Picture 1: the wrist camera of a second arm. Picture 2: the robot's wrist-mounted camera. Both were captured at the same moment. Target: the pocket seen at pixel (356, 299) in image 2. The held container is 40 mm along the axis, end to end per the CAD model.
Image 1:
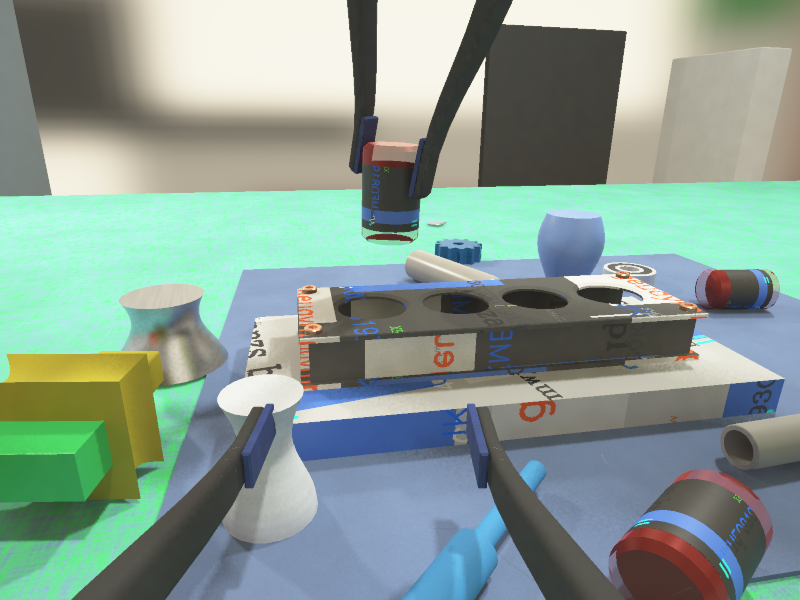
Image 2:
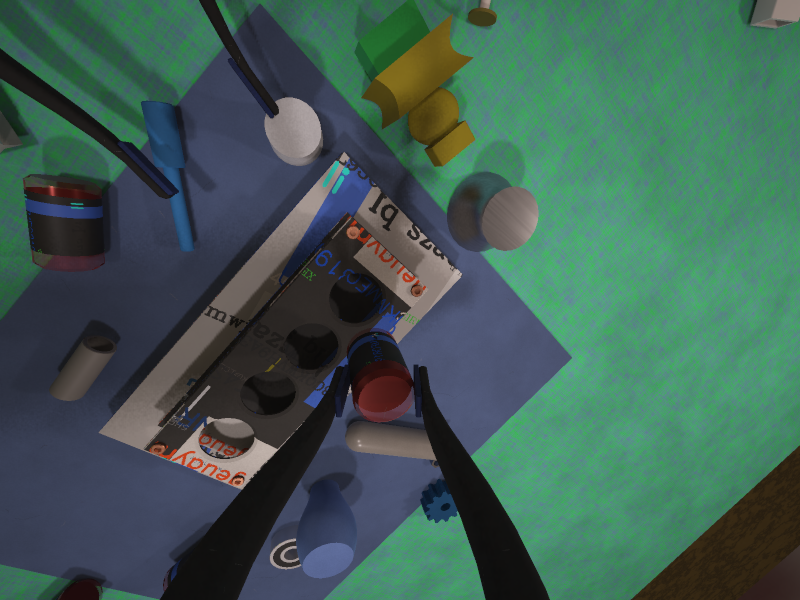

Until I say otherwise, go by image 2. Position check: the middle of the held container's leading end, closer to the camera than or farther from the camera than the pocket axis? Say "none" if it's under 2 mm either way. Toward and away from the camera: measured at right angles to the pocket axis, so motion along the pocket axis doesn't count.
Farther
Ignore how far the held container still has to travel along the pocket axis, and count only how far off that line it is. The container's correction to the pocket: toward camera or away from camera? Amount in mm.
Toward camera, 17.6 mm.
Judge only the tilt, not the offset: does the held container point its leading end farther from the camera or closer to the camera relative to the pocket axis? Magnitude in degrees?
Farther, 1.0°
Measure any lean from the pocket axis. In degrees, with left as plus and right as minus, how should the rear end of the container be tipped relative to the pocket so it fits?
-2.3°
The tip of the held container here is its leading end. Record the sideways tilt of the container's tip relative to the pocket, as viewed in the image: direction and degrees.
Right, 2.3°
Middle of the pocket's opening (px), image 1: [372, 305]
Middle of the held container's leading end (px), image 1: [389, 239]
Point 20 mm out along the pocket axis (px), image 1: [371, 259]
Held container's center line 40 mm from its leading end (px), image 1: [393, 144]
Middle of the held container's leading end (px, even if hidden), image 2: [371, 349]
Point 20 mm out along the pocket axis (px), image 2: [362, 313]
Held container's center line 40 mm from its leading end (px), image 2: [385, 398]
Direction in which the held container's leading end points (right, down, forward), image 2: [-0.21, -0.34, 0.92]
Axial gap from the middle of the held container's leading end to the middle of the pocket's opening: 24.9 mm
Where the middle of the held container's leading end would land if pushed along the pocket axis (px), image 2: [364, 327]
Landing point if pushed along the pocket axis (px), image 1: [389, 293]
